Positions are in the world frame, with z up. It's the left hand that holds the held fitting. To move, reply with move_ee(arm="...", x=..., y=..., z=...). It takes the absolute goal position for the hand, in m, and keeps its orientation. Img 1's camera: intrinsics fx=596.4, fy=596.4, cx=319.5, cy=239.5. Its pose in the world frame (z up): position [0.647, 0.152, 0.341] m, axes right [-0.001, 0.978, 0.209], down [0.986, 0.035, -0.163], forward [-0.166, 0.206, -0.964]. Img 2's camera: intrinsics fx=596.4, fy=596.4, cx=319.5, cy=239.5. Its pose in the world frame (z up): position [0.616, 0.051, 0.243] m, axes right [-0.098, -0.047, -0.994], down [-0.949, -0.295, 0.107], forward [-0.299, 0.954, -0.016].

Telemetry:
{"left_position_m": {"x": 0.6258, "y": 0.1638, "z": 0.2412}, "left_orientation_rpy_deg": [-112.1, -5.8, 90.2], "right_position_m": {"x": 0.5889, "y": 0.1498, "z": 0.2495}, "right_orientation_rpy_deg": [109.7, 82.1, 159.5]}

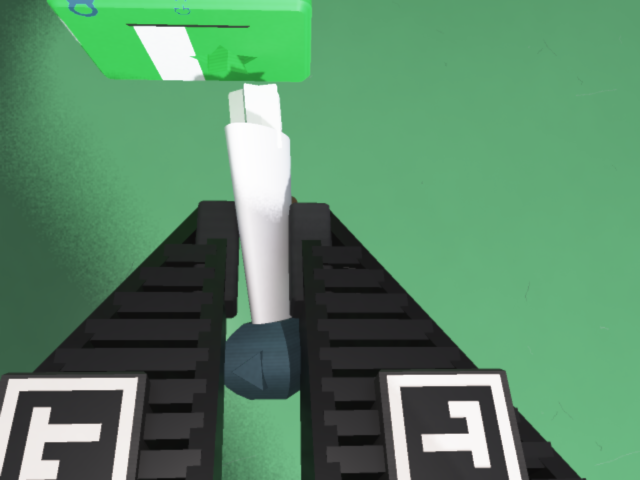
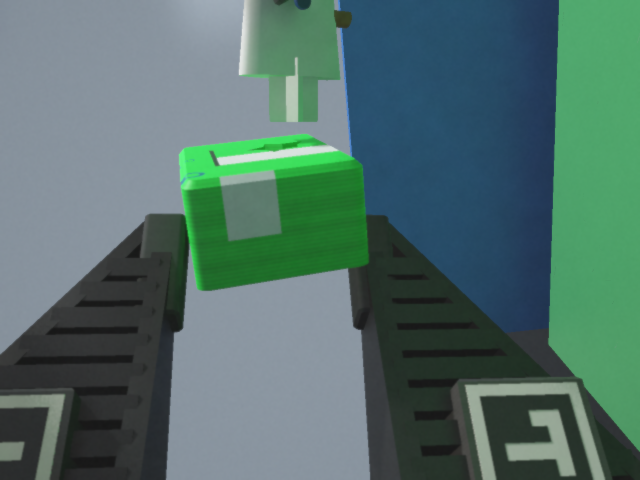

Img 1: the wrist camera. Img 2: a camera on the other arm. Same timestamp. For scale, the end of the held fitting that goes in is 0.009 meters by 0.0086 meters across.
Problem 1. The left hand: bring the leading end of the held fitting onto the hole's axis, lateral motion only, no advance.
move_ee(arm="left", x=0.6258, y=0.1583, z=0.2438)
